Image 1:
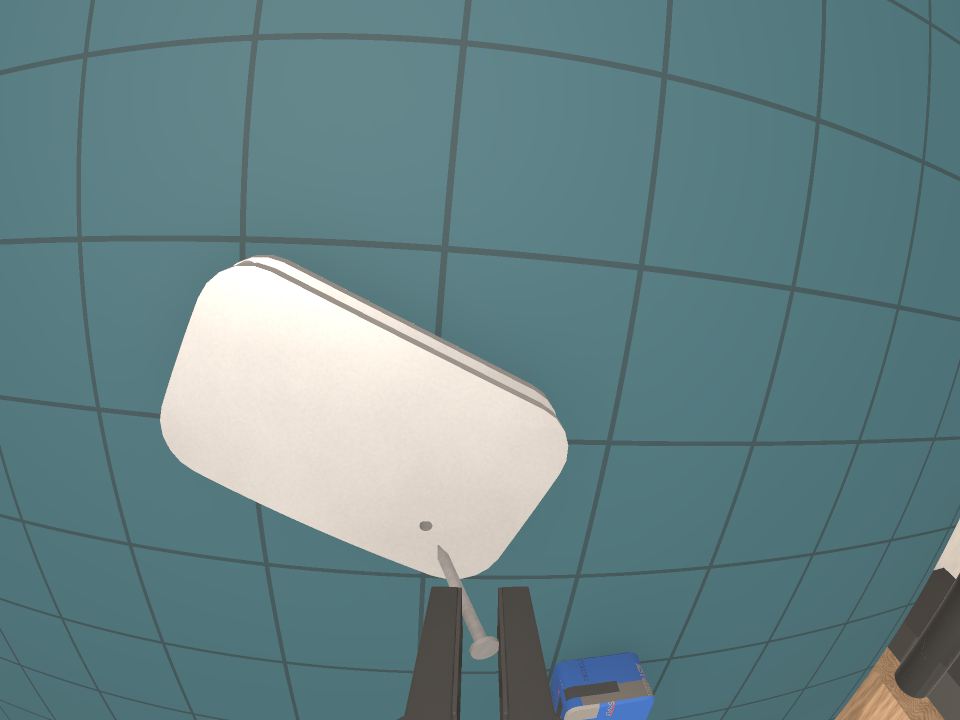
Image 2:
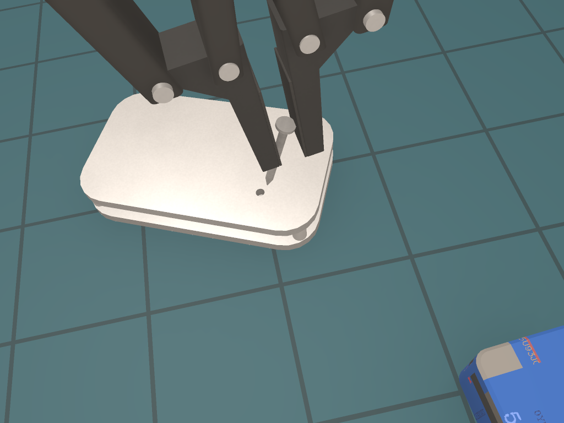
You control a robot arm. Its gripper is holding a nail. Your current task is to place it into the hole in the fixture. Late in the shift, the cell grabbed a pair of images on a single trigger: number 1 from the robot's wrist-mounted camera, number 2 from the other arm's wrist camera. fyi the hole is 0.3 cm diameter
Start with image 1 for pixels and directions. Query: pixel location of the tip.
(438,545)
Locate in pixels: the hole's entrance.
(425,525)
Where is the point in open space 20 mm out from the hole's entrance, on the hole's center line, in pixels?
(426,583)
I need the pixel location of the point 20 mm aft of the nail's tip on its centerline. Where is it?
(466,609)
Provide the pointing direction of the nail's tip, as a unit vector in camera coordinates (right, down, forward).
[-0.34, -0.39, 0.86]
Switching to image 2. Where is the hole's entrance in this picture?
(260,192)
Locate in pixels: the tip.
(267,184)
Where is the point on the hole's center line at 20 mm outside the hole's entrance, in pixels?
(252,157)
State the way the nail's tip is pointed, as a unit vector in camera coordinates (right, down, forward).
[-0.19, 0.50, 0.84]
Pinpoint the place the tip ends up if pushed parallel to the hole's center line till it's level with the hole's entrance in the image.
(268,193)
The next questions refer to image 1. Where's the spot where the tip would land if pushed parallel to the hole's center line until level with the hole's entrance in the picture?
(437,530)
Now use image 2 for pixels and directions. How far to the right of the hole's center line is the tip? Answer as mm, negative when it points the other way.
2.9
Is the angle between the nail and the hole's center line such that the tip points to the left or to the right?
left
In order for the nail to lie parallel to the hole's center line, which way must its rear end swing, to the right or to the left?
left
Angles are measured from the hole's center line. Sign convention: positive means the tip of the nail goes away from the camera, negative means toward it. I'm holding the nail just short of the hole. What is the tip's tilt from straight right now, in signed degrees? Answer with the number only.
3
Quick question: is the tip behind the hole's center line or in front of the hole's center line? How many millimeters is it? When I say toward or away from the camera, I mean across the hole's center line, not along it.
1.3 mm in front
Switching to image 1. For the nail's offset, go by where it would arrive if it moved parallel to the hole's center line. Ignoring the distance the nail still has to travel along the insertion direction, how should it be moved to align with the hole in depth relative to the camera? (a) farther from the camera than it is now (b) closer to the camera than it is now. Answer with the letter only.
b
